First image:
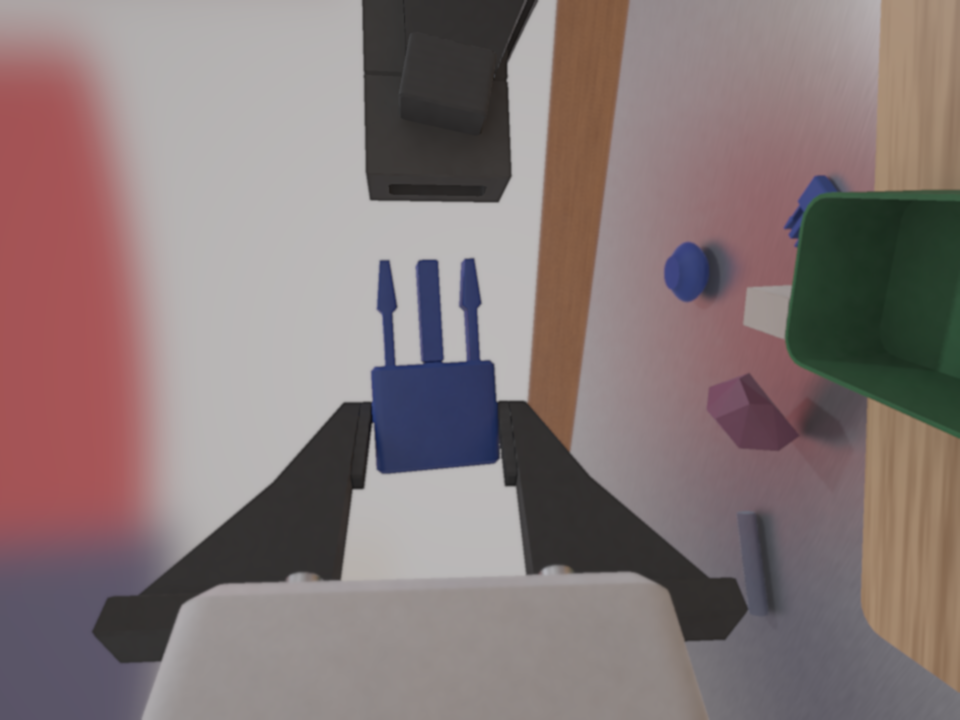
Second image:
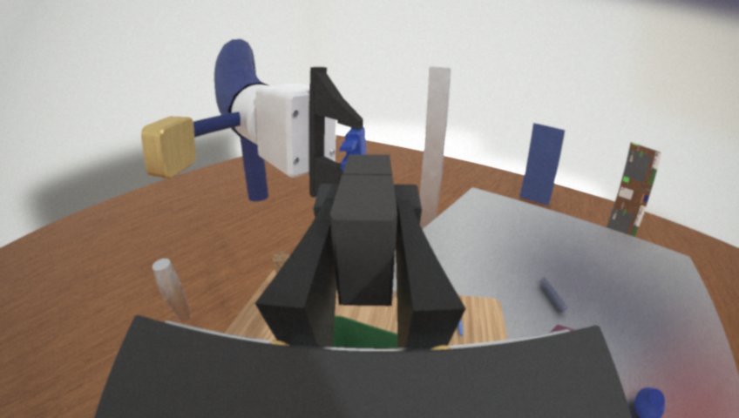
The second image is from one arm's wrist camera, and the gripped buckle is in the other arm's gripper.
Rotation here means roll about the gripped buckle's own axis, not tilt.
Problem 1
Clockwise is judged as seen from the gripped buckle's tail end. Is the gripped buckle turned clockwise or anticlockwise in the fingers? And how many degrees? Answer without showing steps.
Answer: clockwise, 7 degrees
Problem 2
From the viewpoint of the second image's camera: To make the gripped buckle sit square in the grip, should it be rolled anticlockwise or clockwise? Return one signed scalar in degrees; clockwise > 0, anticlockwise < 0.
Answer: 7
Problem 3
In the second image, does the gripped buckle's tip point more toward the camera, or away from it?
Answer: toward
